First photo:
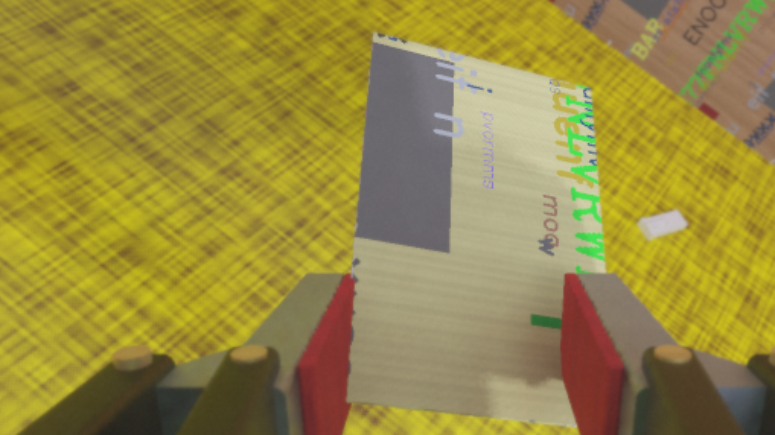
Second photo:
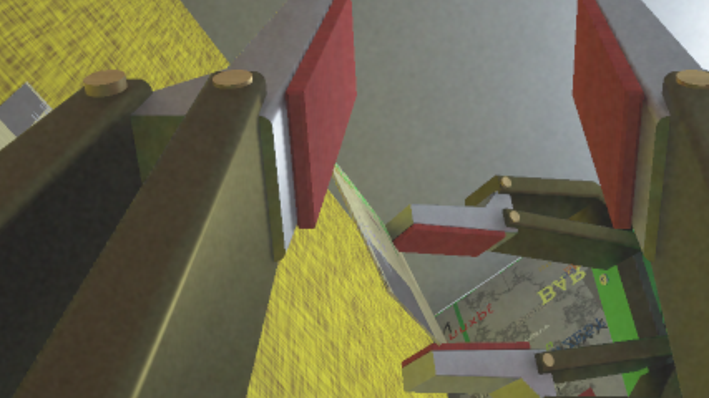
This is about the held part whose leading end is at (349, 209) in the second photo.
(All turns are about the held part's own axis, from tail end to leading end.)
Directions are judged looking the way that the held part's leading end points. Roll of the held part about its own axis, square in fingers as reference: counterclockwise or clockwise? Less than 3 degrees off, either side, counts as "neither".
clockwise
